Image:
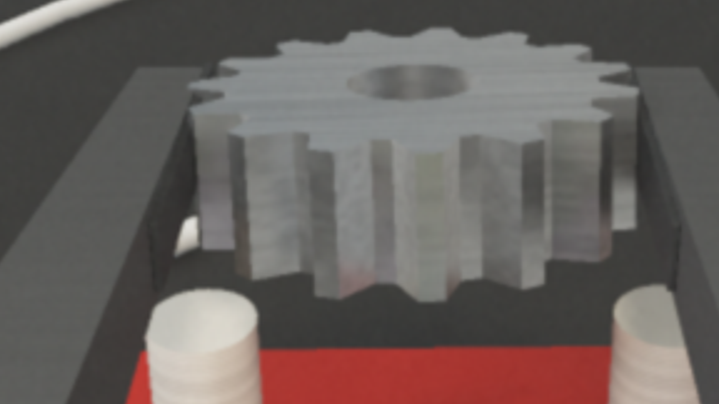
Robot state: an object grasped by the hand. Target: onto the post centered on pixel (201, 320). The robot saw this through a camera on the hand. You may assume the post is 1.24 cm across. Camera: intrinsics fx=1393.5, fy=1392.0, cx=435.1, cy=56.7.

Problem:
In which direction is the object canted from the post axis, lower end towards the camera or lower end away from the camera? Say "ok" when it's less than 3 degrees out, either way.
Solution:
Towards

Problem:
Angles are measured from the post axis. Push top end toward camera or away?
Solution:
toward

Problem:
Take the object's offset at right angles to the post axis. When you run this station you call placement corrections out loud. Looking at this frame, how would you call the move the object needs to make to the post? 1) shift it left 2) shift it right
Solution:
1

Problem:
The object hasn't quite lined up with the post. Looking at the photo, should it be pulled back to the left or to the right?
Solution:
It should be pulled back to the left.

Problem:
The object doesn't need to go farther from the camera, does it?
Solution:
No, it doesn't.
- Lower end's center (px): [415, 209]
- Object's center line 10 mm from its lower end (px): [413, 123]
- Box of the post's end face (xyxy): [145, 290, 256, 353]
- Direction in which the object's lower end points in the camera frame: [0.02, 0.97, 0.25]
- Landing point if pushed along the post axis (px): [416, 298]
